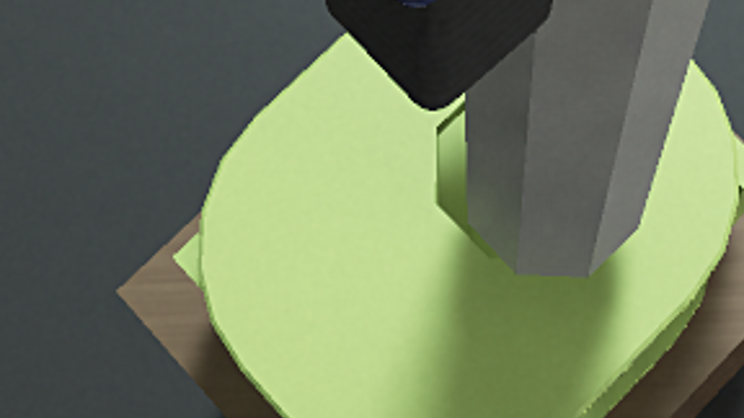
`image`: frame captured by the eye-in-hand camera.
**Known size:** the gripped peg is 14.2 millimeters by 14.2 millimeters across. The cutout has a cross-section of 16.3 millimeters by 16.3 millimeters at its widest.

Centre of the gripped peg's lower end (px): (553, 190)
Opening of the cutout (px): (528, 165)
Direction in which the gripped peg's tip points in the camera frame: [0.03, 0.46, 0.89]
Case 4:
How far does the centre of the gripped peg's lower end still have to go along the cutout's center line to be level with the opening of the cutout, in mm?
Can't tell exactly when looking along the axis: probably 0 to 15 mm. A side view would help.
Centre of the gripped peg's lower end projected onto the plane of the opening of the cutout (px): (552, 208)
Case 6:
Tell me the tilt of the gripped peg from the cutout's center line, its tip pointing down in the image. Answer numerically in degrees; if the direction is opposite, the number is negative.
2
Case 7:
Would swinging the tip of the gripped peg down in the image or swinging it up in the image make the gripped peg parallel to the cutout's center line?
Up
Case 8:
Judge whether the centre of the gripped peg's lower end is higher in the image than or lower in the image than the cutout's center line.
Lower
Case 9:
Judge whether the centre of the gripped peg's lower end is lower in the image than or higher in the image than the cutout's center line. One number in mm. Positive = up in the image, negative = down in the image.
-4
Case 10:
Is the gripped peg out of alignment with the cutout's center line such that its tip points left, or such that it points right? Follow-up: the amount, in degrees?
2° left
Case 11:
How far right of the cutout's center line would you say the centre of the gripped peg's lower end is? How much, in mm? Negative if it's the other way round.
2
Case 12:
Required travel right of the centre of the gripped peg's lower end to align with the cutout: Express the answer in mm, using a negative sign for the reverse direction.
-2
